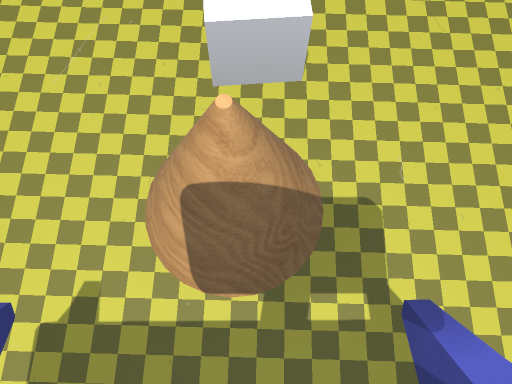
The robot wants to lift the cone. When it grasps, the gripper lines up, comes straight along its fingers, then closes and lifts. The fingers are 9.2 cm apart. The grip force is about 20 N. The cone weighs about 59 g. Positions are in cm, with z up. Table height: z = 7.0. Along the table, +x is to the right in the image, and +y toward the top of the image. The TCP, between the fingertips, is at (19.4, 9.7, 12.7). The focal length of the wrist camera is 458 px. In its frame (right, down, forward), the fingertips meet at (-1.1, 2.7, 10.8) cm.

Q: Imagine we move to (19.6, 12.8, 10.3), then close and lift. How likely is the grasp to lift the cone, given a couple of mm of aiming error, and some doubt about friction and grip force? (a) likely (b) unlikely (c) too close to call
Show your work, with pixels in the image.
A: Open fingertips: (78, 220) and (375, 218)
Their height above the table: 3.3 cm
Way in: clear.
The fingers overlap it by 0.5 cm from their tips.
They only catch its edge, so the first finger pushes it aside.
Answer: b
